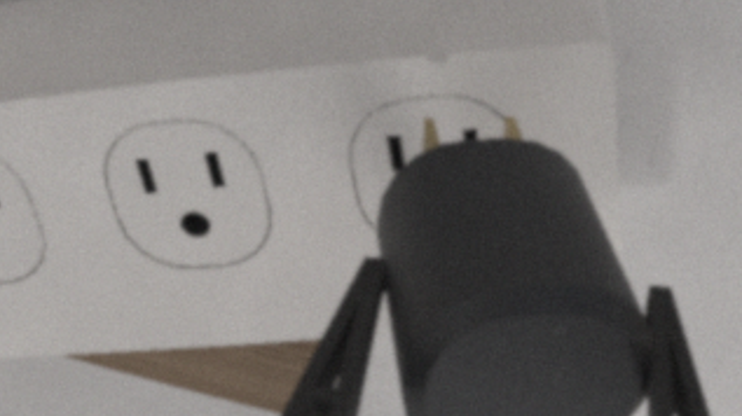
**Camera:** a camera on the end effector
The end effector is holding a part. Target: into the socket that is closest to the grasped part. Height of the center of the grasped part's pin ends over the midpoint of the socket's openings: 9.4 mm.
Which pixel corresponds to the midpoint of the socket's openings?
(437, 176)
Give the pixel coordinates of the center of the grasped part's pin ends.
(466, 163)
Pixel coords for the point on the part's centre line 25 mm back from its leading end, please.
(491, 250)
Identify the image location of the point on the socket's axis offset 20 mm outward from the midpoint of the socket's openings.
(432, 247)
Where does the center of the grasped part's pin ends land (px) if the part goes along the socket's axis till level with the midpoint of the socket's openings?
(467, 132)
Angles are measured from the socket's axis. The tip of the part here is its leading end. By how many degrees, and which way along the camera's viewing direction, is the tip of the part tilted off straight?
3.9° away from the camera
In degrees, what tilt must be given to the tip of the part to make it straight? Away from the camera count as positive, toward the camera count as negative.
-3.9°
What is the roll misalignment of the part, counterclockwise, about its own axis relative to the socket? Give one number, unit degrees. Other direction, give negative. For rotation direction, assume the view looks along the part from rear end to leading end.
-9.3
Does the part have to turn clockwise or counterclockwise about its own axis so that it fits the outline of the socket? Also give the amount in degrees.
9.3 deg counterclockwise
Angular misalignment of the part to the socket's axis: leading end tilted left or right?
Left
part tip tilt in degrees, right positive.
-9.0
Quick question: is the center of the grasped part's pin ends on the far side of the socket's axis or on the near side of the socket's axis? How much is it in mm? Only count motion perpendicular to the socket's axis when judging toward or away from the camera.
9.0 mm to the near side
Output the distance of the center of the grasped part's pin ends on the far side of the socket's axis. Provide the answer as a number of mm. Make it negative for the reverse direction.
-9.0
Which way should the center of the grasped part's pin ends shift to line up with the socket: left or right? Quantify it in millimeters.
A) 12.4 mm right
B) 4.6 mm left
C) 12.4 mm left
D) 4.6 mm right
B
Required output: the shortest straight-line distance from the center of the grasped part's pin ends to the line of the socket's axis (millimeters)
10.1
